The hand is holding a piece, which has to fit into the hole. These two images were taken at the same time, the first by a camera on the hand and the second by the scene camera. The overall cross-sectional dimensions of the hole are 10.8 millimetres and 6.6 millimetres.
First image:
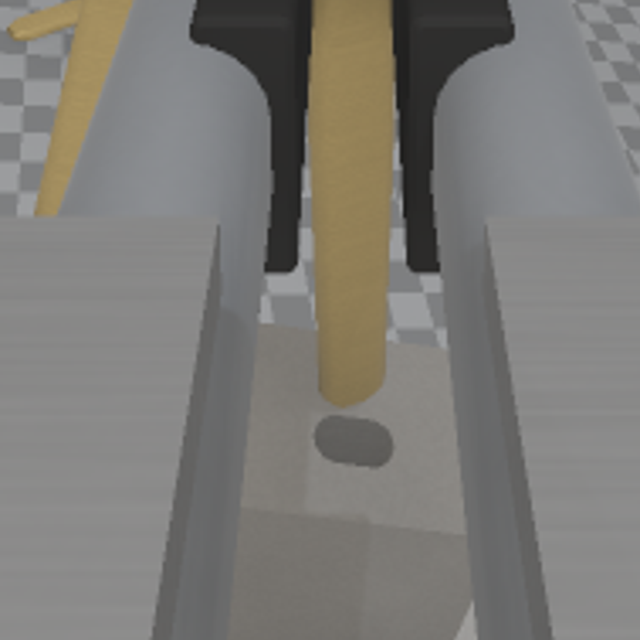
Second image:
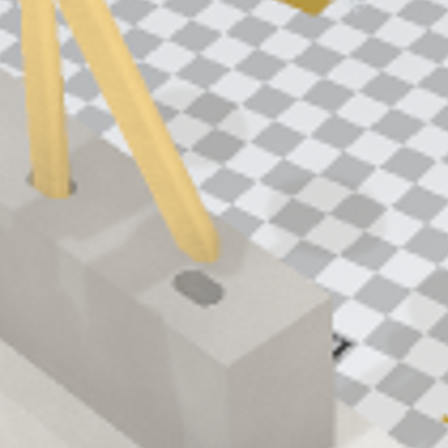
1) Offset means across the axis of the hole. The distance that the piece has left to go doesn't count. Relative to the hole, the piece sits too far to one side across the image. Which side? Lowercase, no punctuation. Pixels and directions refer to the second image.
right
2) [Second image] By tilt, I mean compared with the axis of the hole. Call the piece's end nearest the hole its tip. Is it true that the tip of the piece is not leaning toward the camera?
No
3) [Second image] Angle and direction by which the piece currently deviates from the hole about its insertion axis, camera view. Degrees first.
17.5° counterclockwise
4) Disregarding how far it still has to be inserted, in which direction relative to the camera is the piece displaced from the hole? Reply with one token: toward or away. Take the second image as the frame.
away
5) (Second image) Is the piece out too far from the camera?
Yes
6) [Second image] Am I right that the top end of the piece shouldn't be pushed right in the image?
No
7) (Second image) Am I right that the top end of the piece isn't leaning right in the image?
Yes
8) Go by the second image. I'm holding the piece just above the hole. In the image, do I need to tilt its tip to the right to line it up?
No
